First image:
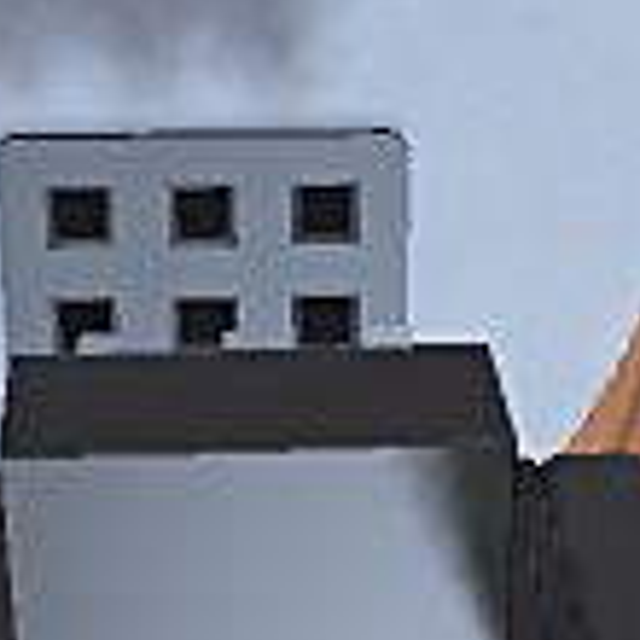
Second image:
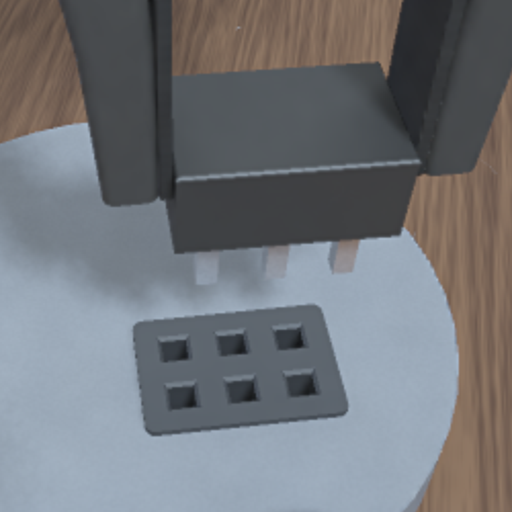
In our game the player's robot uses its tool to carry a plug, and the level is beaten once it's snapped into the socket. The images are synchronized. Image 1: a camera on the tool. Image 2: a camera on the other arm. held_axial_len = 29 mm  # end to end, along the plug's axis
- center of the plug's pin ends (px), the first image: (247, 413)
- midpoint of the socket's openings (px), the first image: (203, 271)
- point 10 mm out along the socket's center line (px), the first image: (202, 315)
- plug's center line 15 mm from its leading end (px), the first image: (254, 502)
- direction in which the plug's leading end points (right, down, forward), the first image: [-0.12, -0.35, 0.93]
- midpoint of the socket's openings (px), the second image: (237, 365)
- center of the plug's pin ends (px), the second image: (266, 246)
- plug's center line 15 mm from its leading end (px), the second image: (275, 183)
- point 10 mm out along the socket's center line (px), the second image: (239, 334)
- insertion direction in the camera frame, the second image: [0.03, 0.61, 0.79]
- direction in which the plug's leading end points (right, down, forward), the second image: [0.00, 0.61, 0.79]
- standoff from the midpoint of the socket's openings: 32 mm
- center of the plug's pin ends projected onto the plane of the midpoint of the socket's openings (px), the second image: (256, 357)
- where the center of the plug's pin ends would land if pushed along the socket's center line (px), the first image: (245, 257)

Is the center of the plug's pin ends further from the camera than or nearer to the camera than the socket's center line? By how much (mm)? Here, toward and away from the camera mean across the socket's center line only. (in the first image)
2 mm nearer

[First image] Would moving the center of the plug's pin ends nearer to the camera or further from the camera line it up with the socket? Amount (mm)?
2 mm further

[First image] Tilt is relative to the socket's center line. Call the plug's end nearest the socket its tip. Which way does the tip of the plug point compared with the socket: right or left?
Left
